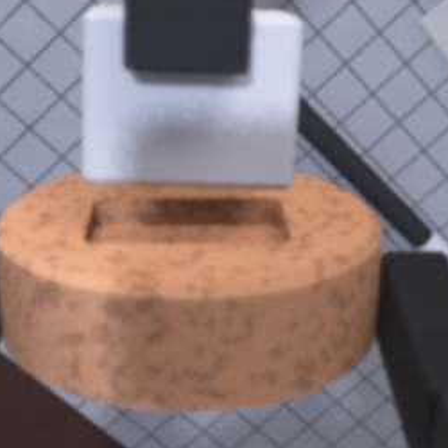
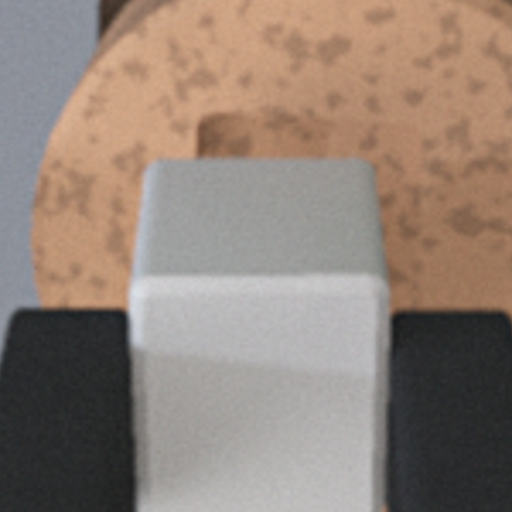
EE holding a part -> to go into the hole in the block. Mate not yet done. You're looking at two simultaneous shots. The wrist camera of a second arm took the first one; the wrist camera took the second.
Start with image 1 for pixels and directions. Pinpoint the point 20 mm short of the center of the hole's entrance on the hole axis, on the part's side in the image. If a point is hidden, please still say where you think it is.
x=187, y=73
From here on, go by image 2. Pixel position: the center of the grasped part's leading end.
x=260, y=300
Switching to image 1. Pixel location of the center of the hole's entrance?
x=187, y=219
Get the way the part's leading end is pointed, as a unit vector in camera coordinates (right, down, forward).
[-0.04, 0.97, 0.25]
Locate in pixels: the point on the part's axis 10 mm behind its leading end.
x=188, y=97
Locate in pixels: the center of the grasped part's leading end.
x=185, y=174
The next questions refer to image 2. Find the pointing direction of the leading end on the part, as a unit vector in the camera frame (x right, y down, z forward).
[0.02, -0.48, 0.87]
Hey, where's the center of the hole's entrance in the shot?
x=303, y=266
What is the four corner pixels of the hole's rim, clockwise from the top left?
x=196, y=110, x=425, y=124, x=404, y=413, x=192, y=397
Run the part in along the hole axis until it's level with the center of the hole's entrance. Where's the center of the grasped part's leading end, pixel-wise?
x=269, y=262
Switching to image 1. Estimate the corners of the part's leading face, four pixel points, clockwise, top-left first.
x=96, y=160, x=271, y=165, x=286, y=190, x=88, y=184
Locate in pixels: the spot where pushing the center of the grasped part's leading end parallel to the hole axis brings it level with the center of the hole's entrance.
x=186, y=226
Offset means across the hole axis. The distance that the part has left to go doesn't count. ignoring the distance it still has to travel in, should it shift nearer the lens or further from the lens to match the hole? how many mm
further from the lens, 2.9 mm
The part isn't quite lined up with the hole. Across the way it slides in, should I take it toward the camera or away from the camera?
away
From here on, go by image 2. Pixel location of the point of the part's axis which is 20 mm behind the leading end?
x=260, y=436
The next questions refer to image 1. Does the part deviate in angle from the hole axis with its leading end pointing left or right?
left
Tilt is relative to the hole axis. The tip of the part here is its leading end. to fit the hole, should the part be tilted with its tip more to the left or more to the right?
right
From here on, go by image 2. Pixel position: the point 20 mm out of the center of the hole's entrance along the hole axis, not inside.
x=283, y=382
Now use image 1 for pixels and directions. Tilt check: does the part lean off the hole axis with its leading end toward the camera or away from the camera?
toward
